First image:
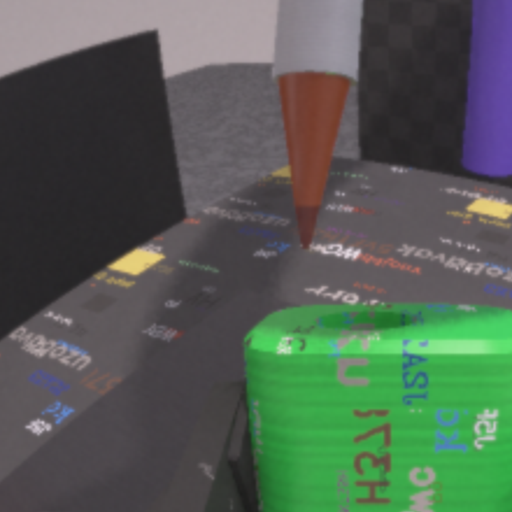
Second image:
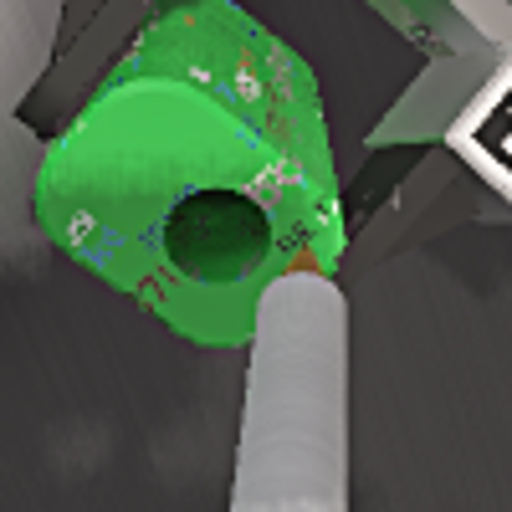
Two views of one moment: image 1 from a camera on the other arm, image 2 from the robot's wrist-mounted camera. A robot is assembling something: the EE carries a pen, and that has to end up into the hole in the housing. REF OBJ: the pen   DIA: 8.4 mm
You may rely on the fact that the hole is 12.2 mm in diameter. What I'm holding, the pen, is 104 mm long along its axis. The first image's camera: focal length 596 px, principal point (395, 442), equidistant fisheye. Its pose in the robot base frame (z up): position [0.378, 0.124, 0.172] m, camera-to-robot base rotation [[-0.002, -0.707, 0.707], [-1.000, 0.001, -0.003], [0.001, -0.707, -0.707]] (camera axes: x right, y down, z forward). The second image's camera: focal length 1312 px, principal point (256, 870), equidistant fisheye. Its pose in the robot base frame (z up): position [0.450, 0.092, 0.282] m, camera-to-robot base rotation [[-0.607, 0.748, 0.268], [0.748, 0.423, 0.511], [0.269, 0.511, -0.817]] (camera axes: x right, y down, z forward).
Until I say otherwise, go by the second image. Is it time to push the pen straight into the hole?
Not yet. Tilt the pen's rear end 4° right, pivoting on its leading end. Shift the pen 9.7 mm left and 2.2 mm away from the camera. Then slide it straight in.
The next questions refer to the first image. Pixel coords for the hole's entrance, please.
(365, 319)
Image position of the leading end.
(305, 248)
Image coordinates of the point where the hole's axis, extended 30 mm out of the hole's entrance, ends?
(363, 62)
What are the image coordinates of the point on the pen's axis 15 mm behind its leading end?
(313, 103)
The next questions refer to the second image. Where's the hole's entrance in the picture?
(217, 236)
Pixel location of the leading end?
(306, 245)
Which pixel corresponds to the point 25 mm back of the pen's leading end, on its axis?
(299, 347)
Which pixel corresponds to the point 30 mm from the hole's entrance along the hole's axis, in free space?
(213, 354)
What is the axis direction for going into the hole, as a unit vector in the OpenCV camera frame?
[-0.01, -0.76, 0.65]
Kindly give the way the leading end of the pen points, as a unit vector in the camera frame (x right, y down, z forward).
[0.06, -0.76, 0.65]
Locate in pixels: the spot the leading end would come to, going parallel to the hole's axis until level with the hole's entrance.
(303, 216)
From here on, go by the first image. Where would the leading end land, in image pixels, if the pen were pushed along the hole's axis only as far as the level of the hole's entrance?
(308, 334)
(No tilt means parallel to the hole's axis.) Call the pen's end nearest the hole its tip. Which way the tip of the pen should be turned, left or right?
It should be turned to the right.
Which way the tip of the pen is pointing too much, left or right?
It points too much to the left.
